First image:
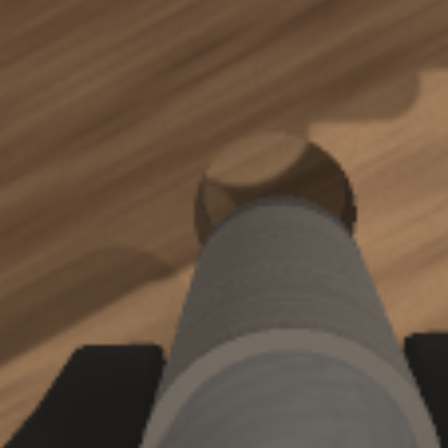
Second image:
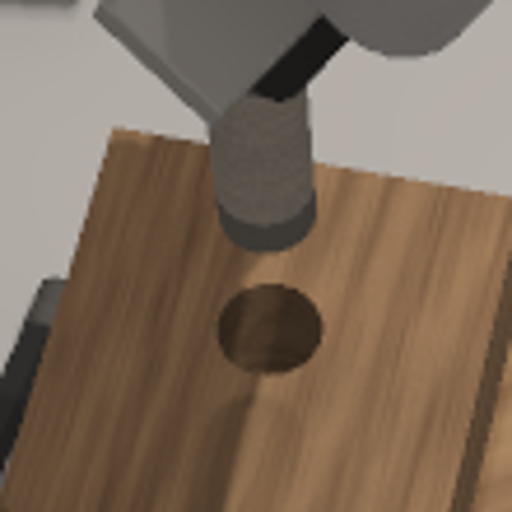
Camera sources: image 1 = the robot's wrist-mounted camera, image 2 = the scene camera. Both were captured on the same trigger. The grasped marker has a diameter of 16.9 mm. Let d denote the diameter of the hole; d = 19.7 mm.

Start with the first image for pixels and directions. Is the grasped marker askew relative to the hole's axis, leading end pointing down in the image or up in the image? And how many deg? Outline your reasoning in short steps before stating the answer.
Leading end at [280, 280]
50 mm back along its center line: [285, 375]
If it were straight, that would be at [283, 375]
The difference has a component of 0.3 px down in the image
At about 13.68 px/mm, that's 0.3 / 13.68 = 0.0 mm
Its back end leans asin(0.0 / 50) = 0° that way
=> 0°
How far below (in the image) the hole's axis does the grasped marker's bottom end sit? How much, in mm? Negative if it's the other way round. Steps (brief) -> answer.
Leading end at [280, 280], hole at [275, 214]
Gap along the axis ≈ 40.2 mm
Pushed straight in, it lands at [278, 234]
Its miss has a component of 20.3 px down in the image
Scale that way ≈ 8.22 px/mm
Offset = 20.3 / 8.22 = 2.5 mm
=> 2.5
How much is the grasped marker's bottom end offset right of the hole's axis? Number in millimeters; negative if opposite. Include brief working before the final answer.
Leading end at [280, 280], hole at [275, 214]
Gap along the axis ≈ 40.2 mm
Pushed straight in, it lands at [278, 234]
Its miss has a component of 3.2 px right
Scale that way ≈ 8.25 px/mm
Offset = 3.2 / 8.25 = 0.4 mm
=> 0.4
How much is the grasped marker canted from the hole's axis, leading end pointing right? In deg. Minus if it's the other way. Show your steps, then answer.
Leading end at [280, 280]
50 mm back along its center line: [285, 375]
If it were straight, that would be at [283, 375]
The difference has a component of 1.8 px right
At about 13.94 px/mm, that's 1.8 / 13.94 = 0.1 mm
Its back end leans asin(0.1 / 50) = 0° that way
=> 0
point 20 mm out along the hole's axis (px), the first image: [275, 232]
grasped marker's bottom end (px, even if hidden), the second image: [268, 215]
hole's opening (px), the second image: [269, 329]
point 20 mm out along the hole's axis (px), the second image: [262, 271]
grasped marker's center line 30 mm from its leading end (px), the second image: [257, 113]
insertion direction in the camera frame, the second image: [0.00, 0.42, 0.91]
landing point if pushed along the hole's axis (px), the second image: [281, 335]
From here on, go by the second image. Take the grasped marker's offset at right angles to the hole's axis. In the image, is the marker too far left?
No
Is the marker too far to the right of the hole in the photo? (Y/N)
Y
